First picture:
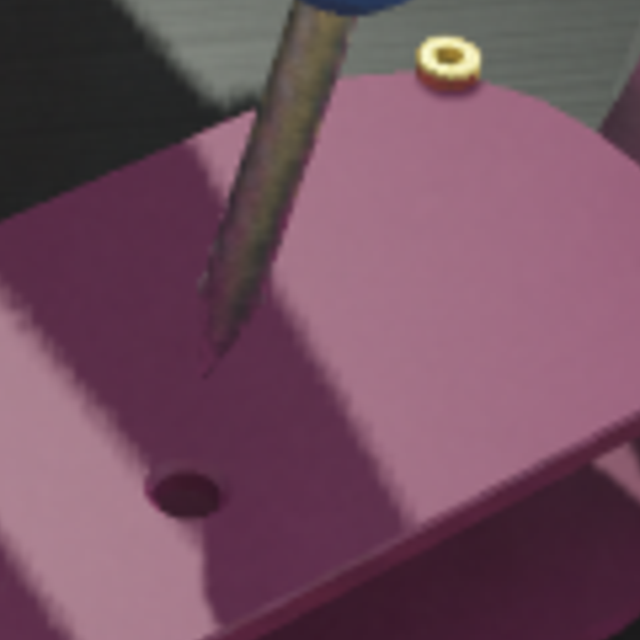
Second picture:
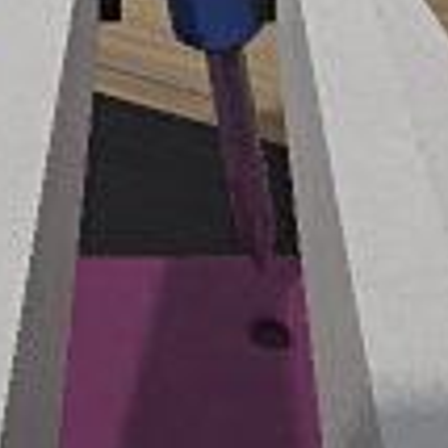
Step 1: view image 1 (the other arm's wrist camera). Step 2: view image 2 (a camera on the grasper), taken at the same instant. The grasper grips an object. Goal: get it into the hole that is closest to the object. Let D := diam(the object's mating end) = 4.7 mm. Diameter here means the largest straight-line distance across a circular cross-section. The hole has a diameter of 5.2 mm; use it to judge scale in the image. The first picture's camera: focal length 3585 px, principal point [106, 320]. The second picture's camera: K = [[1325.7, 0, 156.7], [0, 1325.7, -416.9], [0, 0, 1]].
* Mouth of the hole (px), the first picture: [187, 488]
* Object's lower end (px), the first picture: [203, 376]
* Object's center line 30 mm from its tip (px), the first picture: [317, 34]
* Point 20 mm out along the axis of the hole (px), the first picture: [202, 290]
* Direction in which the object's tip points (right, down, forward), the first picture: [-0.25, 0.81, 0.54]
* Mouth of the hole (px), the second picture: [271, 329]
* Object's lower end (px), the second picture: [265, 276]
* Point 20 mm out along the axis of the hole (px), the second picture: [288, 191]
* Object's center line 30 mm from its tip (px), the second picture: [227, 63]
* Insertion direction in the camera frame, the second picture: [-0.09, 0.97, 0.22]
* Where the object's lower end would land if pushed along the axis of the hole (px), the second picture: [257, 339]
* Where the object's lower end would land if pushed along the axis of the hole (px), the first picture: [196, 464]
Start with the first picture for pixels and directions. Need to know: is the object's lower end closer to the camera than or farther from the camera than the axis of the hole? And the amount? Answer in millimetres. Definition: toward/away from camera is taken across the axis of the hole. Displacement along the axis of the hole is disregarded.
Farther, 2.7 mm
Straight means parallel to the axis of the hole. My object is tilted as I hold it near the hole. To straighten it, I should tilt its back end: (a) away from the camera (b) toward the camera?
b
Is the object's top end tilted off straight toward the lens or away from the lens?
Away from the lens, 9 degrees.
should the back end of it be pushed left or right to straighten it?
left
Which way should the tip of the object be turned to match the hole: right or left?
Right
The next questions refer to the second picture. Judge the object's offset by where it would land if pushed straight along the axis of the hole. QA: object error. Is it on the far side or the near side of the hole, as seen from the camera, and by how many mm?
Near side, 2.2 mm
